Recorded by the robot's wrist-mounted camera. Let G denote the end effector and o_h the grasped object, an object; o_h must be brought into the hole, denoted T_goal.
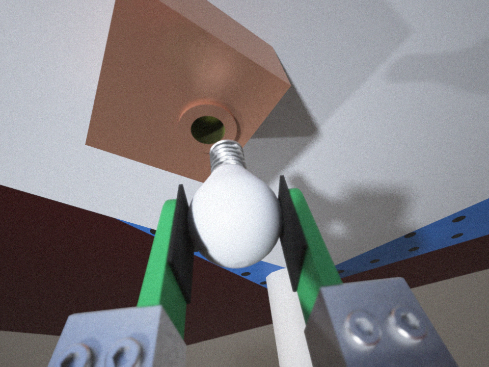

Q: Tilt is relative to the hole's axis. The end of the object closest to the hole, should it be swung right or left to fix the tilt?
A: It should be swung right.
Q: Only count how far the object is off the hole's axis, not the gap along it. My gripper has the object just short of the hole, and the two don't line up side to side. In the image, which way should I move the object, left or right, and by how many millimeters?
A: Left, 7.4 mm
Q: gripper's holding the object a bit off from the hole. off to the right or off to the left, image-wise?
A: to the right
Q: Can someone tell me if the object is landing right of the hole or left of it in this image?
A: It's landing right of it.
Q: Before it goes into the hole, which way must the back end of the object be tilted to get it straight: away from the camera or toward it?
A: The back end must be tilted 3° toward the camera.
